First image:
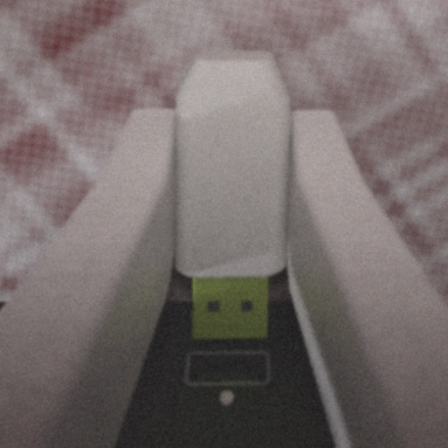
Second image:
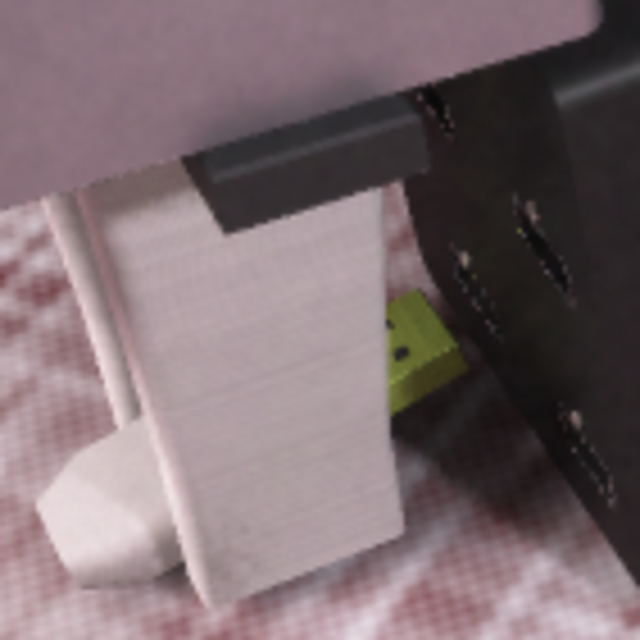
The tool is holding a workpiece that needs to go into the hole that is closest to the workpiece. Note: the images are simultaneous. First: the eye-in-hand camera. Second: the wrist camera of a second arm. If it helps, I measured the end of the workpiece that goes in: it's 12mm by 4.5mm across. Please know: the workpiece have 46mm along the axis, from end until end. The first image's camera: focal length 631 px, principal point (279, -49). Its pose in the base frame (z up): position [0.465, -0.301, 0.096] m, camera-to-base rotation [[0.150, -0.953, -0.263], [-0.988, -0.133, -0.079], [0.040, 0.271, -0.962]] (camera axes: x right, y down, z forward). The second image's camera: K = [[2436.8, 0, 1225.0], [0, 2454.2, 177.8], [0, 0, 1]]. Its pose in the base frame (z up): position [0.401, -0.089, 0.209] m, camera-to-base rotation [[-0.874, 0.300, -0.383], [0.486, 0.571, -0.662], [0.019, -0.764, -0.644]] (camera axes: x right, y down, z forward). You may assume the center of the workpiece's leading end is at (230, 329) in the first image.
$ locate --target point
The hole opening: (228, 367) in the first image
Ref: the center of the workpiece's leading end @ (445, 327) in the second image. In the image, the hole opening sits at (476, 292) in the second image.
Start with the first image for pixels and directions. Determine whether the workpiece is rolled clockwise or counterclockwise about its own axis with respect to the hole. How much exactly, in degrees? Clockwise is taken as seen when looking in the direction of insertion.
Counterclockwise, 1°

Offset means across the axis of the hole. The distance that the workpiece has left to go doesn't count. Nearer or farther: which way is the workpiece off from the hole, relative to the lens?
Farther

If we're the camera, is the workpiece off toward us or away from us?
away from us

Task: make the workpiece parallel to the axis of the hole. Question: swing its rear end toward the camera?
Yes

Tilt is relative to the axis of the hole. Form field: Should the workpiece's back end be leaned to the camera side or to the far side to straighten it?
The back end should be leaned 10° to the camera side.

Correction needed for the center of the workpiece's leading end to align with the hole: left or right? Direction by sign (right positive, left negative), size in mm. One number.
-0.2
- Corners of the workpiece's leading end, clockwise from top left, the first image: (194, 321), (265, 319), (267, 338), (192, 340)
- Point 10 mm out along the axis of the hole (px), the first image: (229, 318)
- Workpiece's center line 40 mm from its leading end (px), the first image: (233, 93)
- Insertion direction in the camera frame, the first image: [-0.04, 0.96, 0.27]
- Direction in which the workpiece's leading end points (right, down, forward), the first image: [-0.02, 0.99, 0.10]
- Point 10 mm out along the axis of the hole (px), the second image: (391, 326)
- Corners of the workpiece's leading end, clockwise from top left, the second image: (418, 285), (458, 343), (472, 369), (432, 311)
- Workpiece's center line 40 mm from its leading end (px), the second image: (114, 515)
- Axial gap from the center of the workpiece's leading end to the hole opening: 4.3 mm
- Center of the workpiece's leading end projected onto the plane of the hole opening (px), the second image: (480, 312)
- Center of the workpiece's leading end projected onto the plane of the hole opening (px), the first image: (229, 350)
